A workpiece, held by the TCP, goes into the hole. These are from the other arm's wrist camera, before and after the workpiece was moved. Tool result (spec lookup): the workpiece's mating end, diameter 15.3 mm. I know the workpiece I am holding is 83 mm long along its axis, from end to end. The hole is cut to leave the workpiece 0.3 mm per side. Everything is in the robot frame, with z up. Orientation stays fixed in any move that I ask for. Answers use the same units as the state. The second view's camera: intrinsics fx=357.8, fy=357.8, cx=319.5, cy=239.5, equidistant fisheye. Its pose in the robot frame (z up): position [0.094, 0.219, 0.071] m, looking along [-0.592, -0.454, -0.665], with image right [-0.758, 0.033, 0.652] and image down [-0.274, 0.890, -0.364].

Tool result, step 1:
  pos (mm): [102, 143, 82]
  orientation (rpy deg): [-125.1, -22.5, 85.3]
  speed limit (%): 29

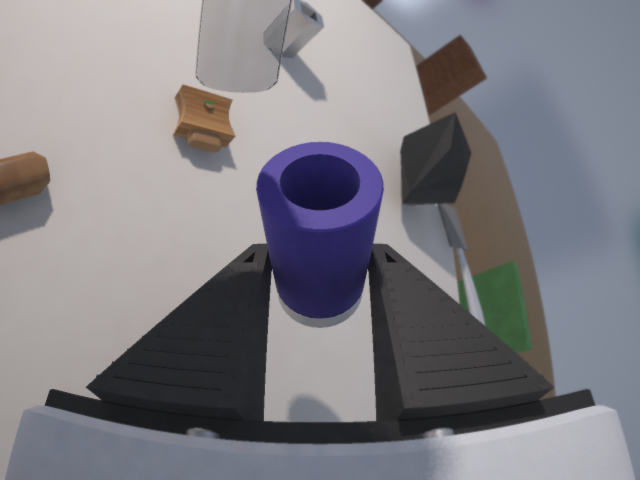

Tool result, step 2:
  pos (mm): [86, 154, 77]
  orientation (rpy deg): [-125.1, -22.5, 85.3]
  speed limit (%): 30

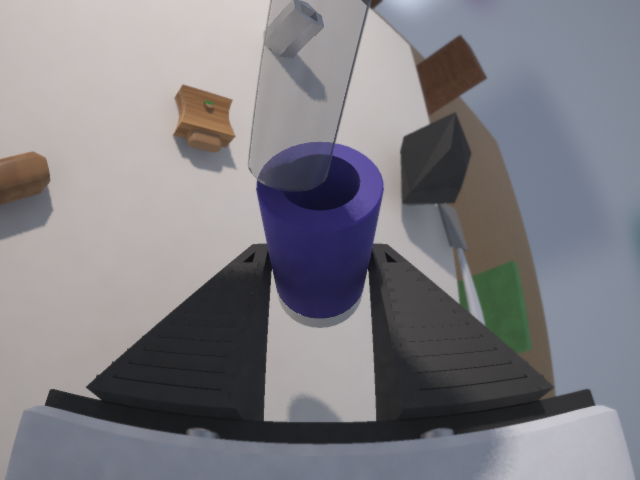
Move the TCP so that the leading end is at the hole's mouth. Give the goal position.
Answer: [79, 154, 79]
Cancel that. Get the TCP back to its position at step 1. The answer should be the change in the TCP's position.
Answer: [16, -11, 5]
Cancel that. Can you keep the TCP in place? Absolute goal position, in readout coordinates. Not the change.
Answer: [86, 154, 77]
